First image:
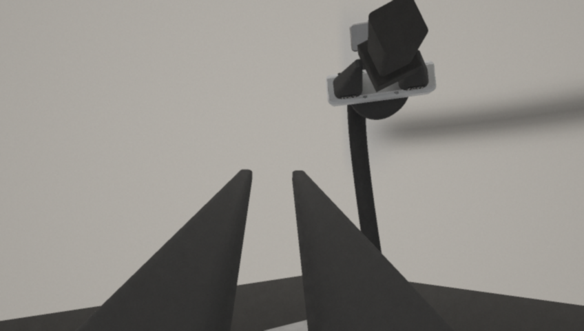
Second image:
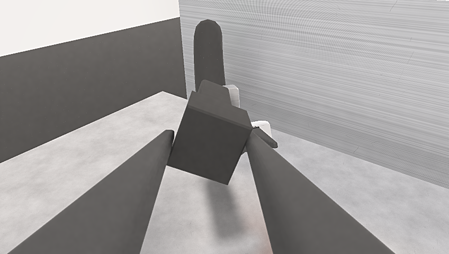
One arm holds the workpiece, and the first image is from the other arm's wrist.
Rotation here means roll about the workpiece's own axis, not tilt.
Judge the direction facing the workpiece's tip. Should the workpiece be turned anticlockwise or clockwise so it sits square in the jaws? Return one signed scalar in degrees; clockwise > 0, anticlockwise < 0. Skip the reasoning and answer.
19
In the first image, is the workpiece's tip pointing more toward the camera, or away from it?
toward
